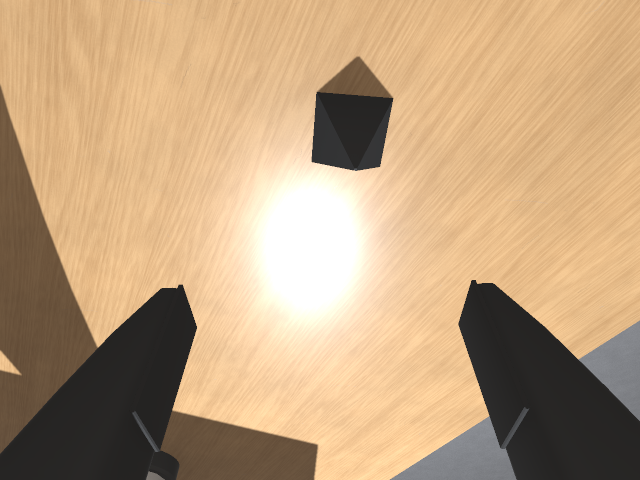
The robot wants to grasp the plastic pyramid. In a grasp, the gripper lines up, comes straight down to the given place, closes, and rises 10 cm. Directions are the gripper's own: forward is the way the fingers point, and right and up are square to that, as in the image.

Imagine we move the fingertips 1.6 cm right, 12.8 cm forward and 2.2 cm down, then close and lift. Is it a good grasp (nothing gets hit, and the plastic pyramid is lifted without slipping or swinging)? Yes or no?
Yes
